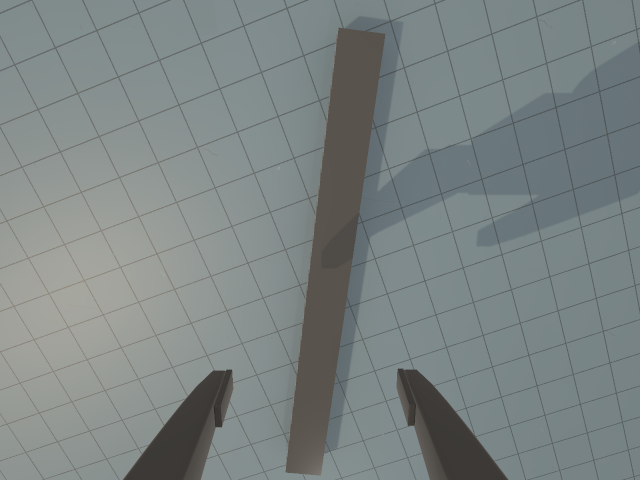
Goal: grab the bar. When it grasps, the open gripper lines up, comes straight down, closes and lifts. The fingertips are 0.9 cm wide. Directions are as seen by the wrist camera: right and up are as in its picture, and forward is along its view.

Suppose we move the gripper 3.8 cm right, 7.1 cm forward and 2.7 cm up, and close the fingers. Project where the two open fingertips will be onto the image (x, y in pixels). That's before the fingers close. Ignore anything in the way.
[328, 288] and [443, 288]

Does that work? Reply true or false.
false

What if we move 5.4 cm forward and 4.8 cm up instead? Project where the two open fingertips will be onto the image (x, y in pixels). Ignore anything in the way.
[253, 251] and [378, 251]

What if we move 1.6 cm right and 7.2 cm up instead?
[274, 191] and [437, 191]

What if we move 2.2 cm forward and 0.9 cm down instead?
[243, 384] and [387, 383]

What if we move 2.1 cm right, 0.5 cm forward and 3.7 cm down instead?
[287, 467] and [446, 465]

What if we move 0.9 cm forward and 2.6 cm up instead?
[237, 306] and [392, 306]

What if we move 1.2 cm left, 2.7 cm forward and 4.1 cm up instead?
[218, 267] and [359, 266]

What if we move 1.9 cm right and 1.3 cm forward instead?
[286, 369] and [438, 368]

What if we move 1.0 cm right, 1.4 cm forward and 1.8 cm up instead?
[263, 323] and [414, 323]
